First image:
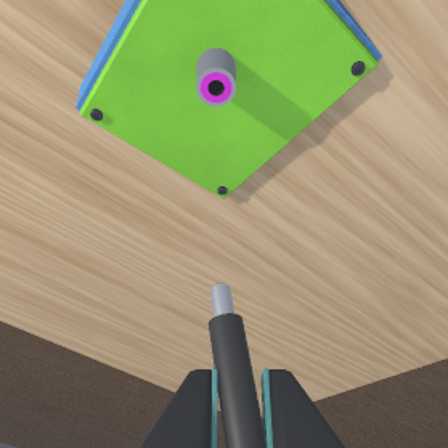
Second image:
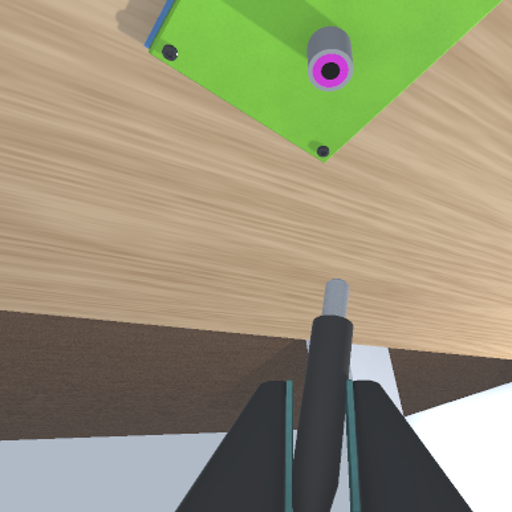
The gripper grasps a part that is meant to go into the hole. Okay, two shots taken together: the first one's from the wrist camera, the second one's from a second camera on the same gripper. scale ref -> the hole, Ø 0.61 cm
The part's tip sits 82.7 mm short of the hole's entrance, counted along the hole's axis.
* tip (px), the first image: (219, 286)
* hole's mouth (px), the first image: (216, 88)
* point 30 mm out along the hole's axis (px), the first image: (215, 145)
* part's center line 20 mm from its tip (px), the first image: (230, 353)
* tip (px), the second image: (337, 282)
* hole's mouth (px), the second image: (330, 71)
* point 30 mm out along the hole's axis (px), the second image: (334, 135)
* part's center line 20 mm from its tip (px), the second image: (328, 362)
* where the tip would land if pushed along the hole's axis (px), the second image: (326, 62)
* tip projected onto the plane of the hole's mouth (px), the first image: (219, 95)

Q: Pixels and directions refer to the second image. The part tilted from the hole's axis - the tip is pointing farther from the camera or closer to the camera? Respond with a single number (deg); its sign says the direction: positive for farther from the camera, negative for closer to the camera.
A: 0

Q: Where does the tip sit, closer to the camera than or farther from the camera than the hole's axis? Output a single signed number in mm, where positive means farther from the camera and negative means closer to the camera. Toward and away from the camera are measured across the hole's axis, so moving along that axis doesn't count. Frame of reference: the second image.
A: -3.0

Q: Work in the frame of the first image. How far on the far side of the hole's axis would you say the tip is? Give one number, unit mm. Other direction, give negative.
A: 2.9
